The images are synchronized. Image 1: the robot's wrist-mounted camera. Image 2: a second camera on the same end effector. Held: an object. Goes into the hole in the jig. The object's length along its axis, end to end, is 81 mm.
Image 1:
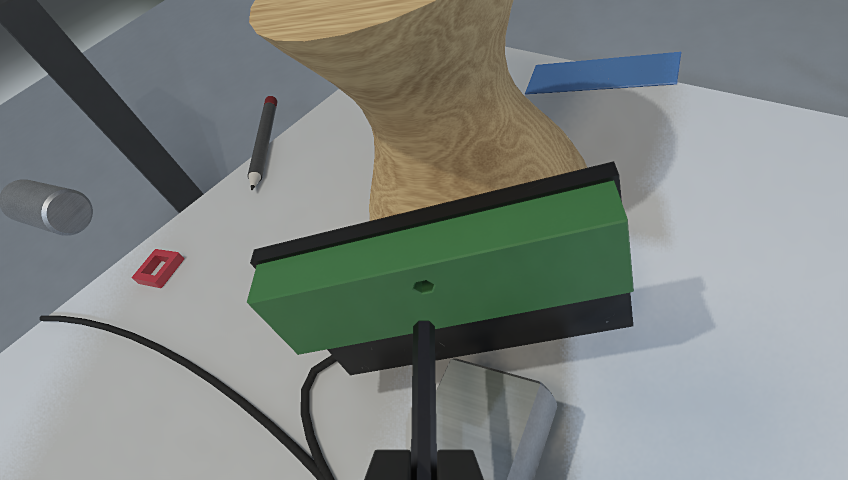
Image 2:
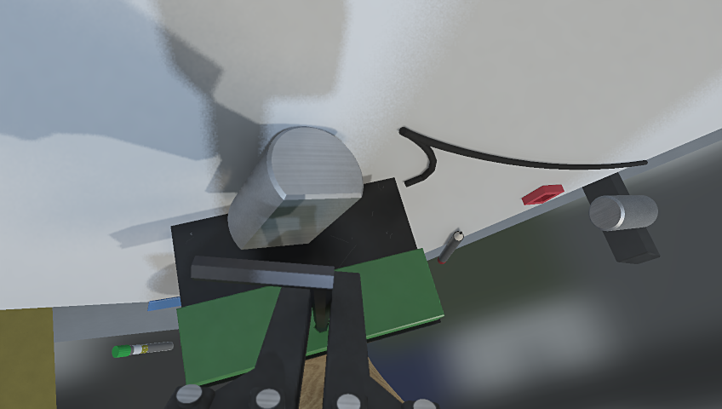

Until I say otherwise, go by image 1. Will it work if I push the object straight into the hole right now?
Not yet. Turn the object 19° counterclockwise, as seen from its back end. Then guide it straight in.
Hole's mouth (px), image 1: [423, 287]
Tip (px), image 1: [423, 325]
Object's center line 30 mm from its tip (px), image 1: [423, 438]
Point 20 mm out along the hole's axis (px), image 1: [423, 351]
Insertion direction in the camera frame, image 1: [0.00, -0.73, 0.68]
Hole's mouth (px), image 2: [321, 325]
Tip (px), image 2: [321, 321]
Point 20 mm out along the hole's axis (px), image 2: [321, 318]
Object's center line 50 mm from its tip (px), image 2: [321, 299]
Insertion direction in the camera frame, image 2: [-0.08, 0.36, 0.93]
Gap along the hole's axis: 12.3 mm
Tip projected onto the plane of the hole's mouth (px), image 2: [321, 325]
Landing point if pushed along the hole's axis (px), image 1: [423, 287]

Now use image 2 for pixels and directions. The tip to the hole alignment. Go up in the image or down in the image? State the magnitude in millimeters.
0.0 mm
